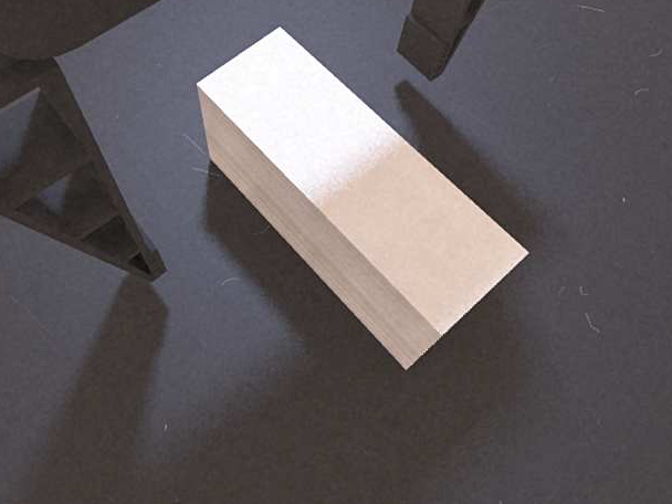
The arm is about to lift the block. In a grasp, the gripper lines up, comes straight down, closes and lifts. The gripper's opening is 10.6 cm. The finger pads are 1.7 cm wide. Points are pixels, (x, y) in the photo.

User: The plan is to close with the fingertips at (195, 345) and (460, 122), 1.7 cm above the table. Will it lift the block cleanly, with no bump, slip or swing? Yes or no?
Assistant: Yes
